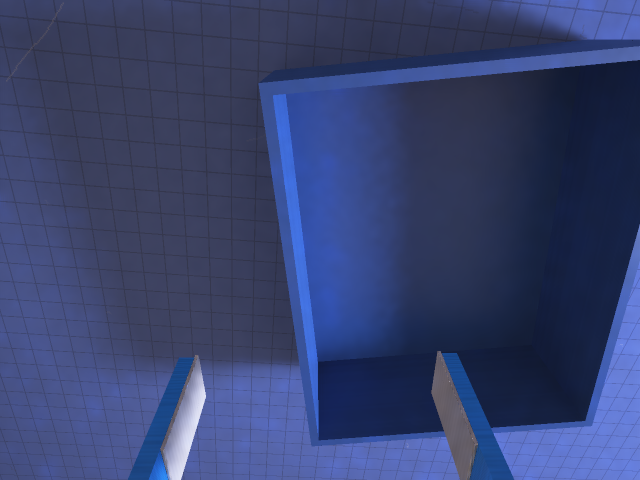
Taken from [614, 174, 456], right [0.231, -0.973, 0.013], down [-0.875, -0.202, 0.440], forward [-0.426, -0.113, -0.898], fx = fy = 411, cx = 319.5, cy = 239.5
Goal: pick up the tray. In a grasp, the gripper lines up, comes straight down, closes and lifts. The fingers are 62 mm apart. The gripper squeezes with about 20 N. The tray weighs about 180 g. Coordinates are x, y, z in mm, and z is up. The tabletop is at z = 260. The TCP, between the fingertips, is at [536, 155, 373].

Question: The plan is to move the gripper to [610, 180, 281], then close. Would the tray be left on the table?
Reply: Yes

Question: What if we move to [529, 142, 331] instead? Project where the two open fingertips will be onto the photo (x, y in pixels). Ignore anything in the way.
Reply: [262, 312] and [430, 310]

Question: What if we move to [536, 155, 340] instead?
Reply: [226, 304] and [408, 301]

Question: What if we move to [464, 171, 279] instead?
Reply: [199, 340] and [314, 339]

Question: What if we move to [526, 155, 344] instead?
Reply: [220, 334] and [402, 331]

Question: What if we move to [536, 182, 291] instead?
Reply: [184, 228] and [326, 226]

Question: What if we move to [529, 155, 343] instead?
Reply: [222, 324] and [404, 321]

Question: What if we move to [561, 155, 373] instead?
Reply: [214, 298] and [470, 294]

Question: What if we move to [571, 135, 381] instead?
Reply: [303, 302] and [587, 298]
